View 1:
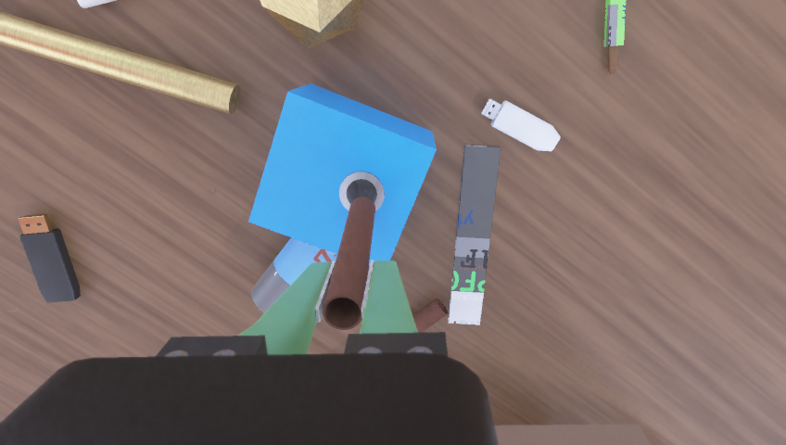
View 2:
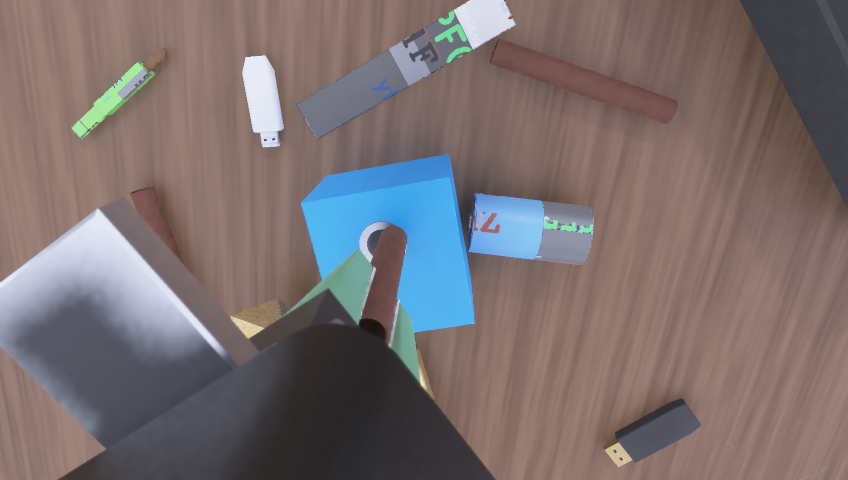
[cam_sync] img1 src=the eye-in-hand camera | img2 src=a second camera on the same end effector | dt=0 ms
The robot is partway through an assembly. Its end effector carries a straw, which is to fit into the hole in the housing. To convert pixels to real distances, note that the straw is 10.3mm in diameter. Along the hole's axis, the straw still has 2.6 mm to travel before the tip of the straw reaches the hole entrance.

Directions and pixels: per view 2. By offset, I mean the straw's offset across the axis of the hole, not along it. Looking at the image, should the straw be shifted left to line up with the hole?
Yes
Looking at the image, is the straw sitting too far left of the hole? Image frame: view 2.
No
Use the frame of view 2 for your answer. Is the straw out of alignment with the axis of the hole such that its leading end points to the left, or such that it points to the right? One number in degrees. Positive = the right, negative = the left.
0
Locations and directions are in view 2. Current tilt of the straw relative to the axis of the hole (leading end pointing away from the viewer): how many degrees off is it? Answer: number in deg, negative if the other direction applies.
3
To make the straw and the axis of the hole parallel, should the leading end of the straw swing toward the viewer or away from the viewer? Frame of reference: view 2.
toward
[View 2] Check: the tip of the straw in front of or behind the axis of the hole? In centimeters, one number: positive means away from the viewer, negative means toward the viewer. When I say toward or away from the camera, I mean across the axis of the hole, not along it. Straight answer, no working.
-0.45
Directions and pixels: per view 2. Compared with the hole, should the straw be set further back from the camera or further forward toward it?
Further back
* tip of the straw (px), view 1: (362, 209)
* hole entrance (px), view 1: (361, 194)
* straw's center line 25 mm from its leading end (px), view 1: (358, 233)
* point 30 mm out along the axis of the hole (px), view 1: (353, 218)
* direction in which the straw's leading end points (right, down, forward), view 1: [0.01, -0.36, 0.93]
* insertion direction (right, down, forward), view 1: [0.04, -0.33, 0.94]
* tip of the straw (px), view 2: (393, 238)
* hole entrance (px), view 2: (383, 244)
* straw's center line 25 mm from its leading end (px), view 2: (387, 261)
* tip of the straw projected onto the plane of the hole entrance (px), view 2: (394, 236)
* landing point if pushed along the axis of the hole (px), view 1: (363, 207)
